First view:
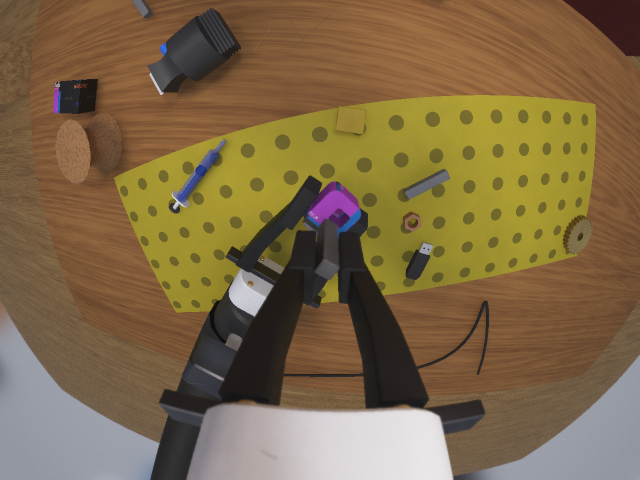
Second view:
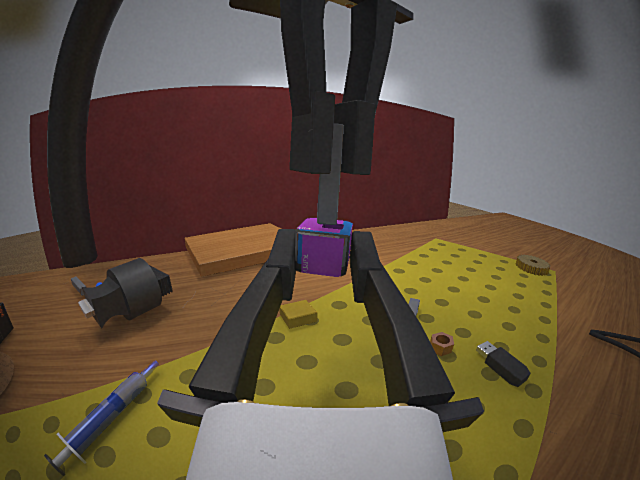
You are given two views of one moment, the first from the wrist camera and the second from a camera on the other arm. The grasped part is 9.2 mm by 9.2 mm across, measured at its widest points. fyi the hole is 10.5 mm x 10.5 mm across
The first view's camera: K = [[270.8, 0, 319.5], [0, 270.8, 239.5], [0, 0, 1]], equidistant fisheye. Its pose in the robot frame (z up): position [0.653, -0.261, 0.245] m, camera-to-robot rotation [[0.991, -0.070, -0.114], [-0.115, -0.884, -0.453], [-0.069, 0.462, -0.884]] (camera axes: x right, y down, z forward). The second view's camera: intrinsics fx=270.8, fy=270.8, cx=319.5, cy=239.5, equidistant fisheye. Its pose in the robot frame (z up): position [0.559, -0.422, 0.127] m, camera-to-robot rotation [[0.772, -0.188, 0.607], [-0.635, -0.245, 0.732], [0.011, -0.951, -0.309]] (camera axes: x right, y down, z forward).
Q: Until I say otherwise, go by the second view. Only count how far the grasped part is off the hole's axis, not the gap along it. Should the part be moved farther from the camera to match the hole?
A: Yes
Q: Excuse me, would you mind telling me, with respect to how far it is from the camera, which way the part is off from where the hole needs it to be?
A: Too near the camera
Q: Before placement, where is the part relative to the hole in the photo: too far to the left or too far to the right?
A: It's too far to the left.
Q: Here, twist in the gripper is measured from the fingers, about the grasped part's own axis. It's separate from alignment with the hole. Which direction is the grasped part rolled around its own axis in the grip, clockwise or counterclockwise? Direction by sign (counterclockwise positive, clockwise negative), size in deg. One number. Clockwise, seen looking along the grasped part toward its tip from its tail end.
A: -31
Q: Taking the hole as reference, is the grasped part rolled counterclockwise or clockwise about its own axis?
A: counterclockwise
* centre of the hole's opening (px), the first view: x=339, y=218
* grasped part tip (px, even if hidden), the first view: x=327, y=226
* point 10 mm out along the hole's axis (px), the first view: x=339, y=225
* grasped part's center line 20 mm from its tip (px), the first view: x=327, y=243
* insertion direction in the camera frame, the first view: [0.03, -0.49, 0.87]
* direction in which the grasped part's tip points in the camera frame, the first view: [0.03, -0.49, 0.87]
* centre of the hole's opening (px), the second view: x=333, y=225
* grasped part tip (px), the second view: x=326, y=222
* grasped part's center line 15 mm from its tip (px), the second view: x=328, y=190
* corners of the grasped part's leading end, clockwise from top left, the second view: x=317, y=219, x=334, y=220, x=335, y=225, x=317, y=224
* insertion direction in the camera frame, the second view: [-0.06, 0.95, 0.31]
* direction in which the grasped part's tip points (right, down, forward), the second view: [-0.06, 0.95, 0.31]
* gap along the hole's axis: 3.5 mm
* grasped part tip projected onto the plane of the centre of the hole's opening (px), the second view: x=326, y=229
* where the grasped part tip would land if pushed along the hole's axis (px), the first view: x=327, y=224
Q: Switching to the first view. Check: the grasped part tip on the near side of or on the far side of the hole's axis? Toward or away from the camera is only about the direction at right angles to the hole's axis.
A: far side
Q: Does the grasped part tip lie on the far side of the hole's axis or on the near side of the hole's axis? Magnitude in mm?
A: 3.8 mm to the far side
